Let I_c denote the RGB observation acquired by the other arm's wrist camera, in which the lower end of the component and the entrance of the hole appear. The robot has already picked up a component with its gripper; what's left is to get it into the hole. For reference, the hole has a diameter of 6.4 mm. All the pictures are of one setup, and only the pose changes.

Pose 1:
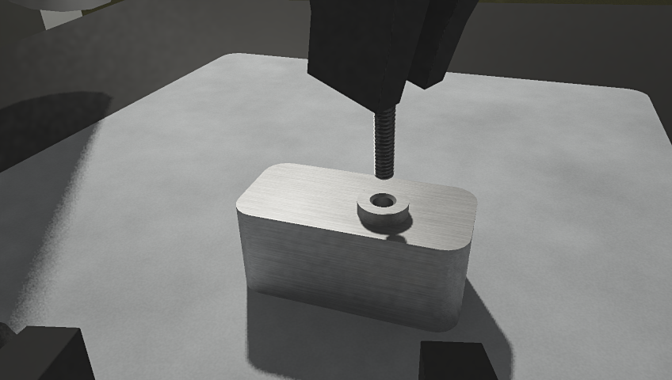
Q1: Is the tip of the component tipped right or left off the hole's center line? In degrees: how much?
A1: 1.3° right
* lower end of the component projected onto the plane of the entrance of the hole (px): (383, 200)

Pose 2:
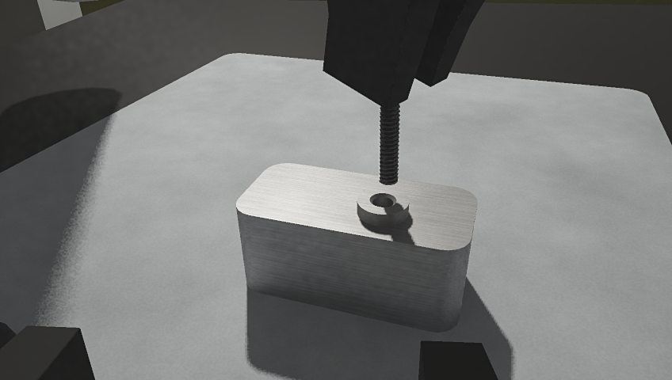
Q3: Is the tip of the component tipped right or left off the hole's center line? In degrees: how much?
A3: 1.4° right
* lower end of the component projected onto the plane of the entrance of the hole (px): (387, 196)

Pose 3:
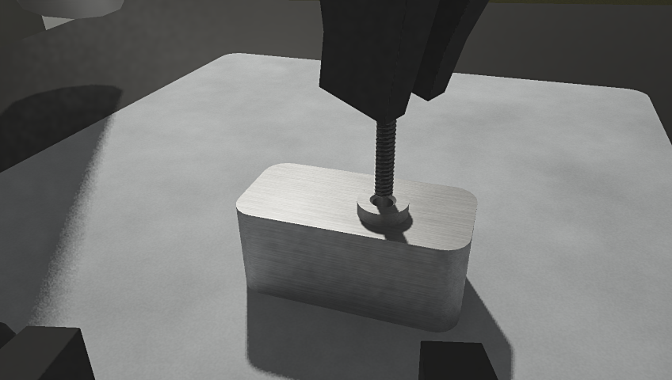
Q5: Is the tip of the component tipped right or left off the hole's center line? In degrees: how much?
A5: 0.0°
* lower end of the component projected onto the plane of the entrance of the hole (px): (383, 200)

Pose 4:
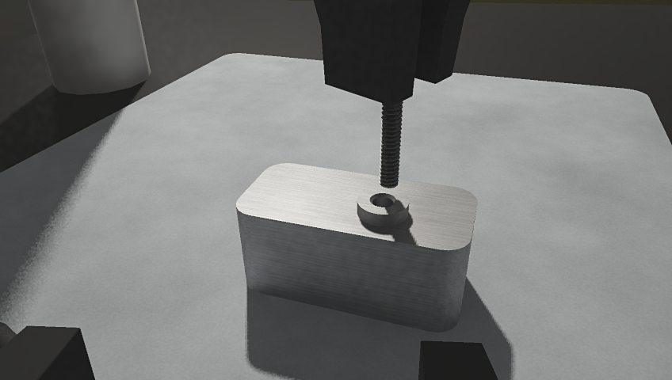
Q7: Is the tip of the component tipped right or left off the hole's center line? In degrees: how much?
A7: 0.0°
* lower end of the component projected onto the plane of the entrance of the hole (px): (388, 195)

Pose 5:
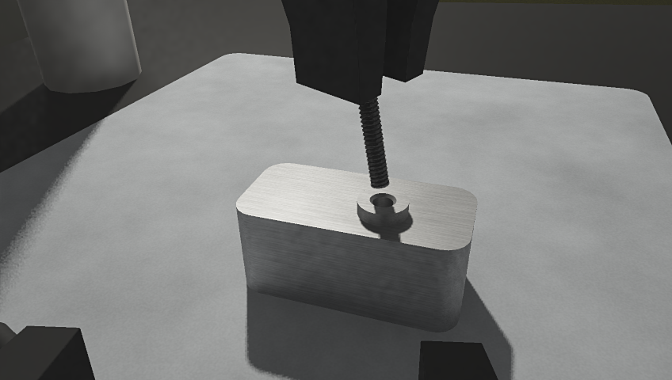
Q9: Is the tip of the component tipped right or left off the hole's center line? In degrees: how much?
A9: 9.5° right
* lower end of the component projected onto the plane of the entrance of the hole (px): (379, 198)

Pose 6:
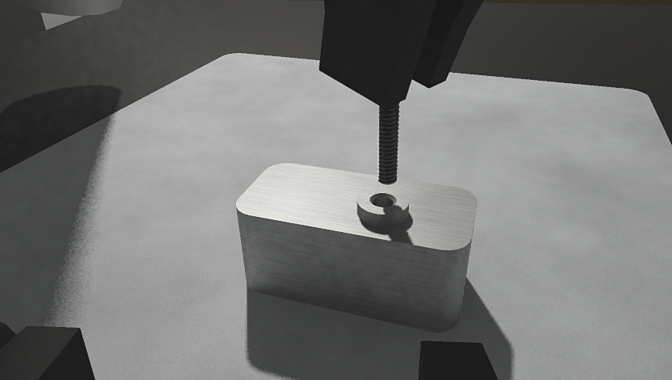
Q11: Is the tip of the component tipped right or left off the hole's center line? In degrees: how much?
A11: 1.1° right
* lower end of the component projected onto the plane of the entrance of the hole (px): (386, 197)

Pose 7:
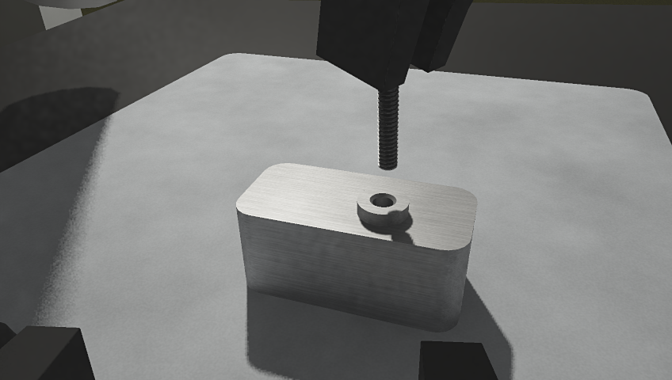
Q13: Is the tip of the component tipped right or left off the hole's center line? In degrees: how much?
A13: 1.9° right
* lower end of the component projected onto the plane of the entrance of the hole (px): (386, 195)

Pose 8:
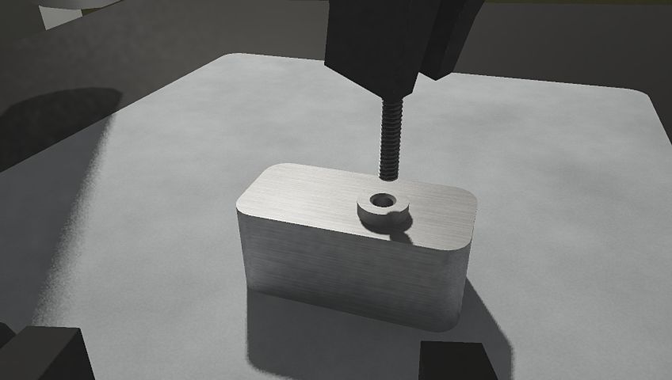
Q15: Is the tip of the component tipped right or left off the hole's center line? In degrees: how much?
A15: 0.5° left
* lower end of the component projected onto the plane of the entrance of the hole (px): (387, 200)
